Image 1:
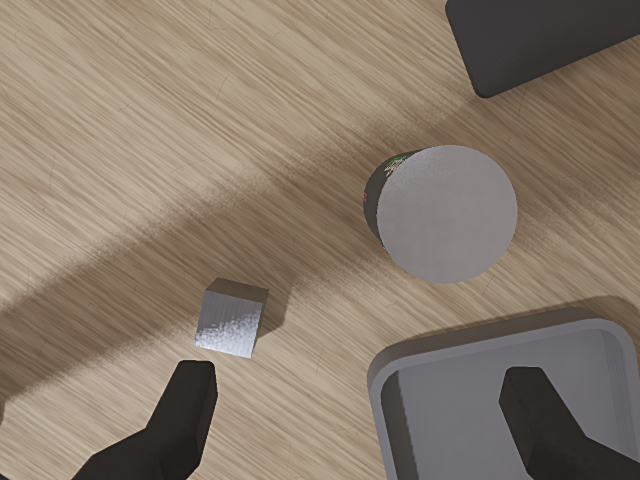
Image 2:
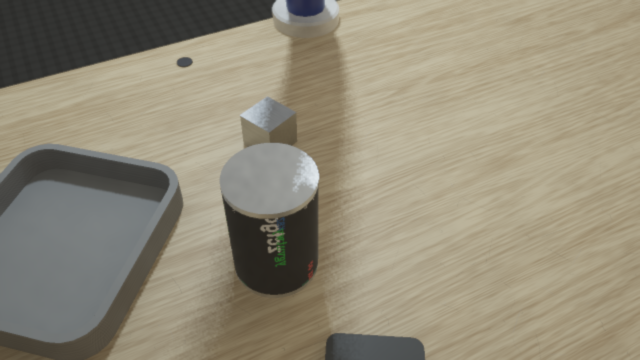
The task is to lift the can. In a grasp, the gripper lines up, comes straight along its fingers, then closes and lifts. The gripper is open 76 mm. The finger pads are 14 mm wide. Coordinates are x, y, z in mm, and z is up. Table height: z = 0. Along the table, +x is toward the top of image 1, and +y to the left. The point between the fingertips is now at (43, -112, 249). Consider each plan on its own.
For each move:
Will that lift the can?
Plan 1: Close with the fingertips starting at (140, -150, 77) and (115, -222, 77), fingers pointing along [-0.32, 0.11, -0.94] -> No.
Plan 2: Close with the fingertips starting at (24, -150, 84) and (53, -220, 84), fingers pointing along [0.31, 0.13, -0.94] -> No.
